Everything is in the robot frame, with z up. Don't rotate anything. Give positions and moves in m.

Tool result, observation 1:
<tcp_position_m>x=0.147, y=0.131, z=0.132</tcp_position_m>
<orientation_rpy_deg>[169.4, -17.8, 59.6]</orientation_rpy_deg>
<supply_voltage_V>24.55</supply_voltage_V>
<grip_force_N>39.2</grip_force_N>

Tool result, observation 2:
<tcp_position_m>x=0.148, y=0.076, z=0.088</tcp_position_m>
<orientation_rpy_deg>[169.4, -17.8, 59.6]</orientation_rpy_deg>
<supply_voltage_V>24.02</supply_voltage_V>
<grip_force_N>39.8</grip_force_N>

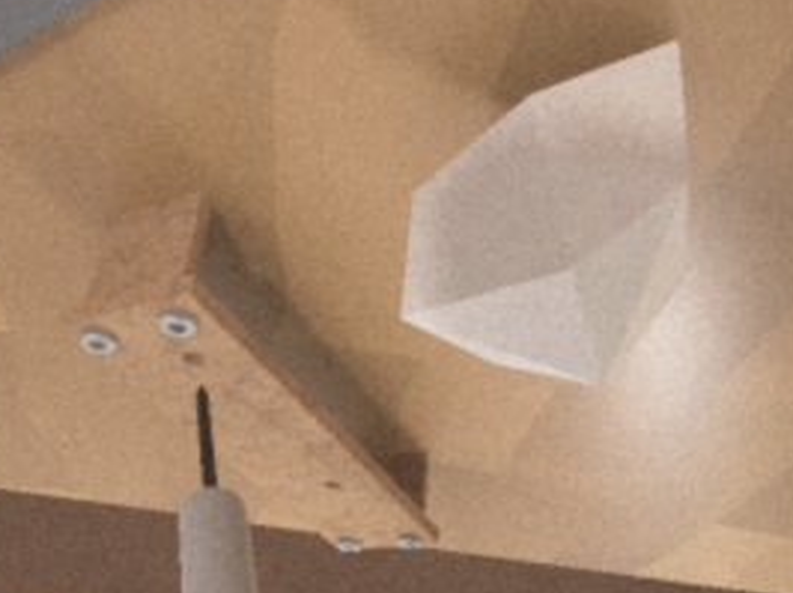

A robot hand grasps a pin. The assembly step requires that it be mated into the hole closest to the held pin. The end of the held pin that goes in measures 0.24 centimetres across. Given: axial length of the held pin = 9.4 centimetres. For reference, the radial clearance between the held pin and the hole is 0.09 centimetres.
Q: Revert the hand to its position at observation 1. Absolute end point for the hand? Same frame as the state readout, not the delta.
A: x=0.147, y=0.131, z=0.132
